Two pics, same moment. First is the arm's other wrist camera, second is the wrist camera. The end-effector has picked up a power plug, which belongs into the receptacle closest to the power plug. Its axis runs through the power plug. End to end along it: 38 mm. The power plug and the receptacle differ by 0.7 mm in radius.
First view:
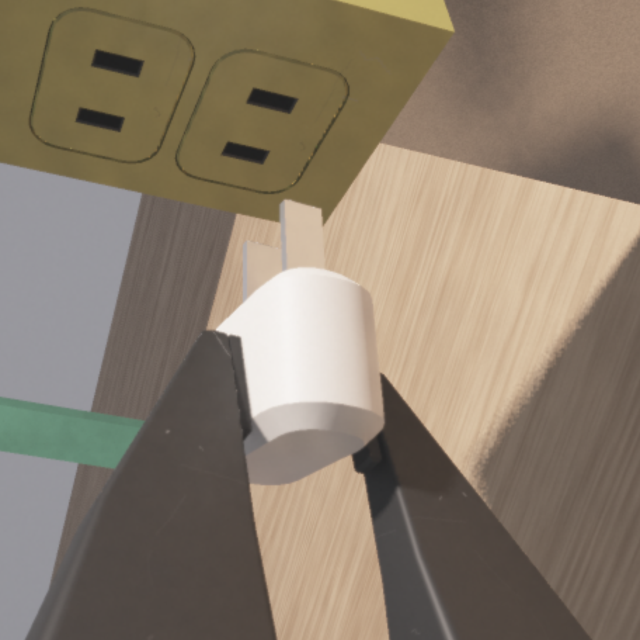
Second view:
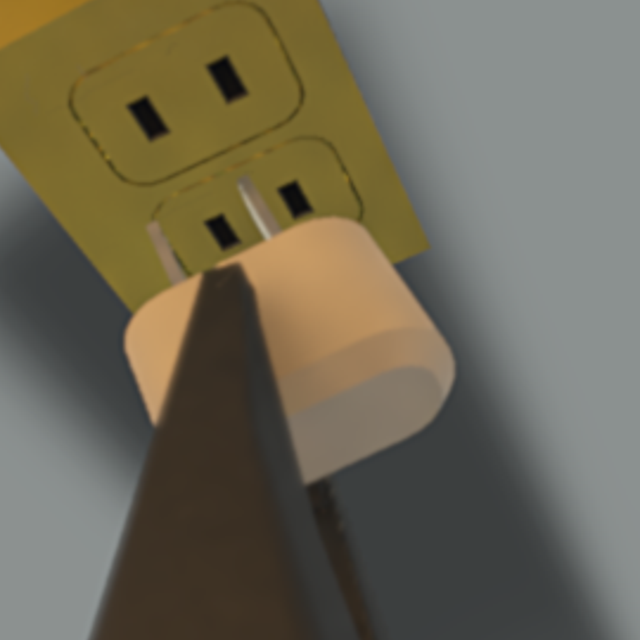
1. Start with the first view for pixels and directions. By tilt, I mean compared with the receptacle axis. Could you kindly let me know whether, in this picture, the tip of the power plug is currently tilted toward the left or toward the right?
The tip is tilted toward the right.
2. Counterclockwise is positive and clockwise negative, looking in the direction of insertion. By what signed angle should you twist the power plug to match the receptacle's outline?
+5°
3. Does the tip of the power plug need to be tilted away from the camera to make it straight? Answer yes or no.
yes
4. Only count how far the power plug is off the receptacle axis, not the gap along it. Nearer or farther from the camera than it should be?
nearer
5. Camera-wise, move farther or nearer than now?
Farther
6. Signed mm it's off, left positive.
-2 mm
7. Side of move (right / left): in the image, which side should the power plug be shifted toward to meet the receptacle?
Left
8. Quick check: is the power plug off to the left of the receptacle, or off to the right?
It's off to the right.
